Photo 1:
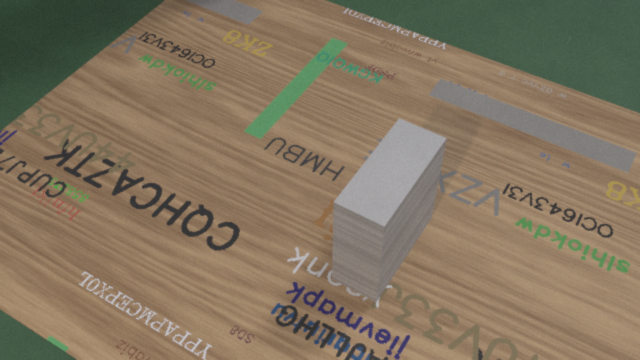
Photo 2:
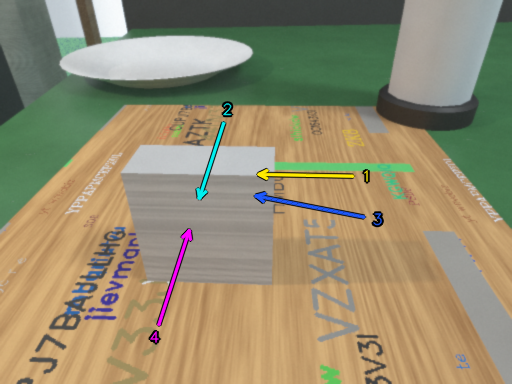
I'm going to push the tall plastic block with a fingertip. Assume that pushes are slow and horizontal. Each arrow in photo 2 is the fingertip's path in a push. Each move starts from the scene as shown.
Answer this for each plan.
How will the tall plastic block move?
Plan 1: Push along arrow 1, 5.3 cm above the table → It slides along with almost no turn.
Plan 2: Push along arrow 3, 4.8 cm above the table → It slides along with almost no turn.
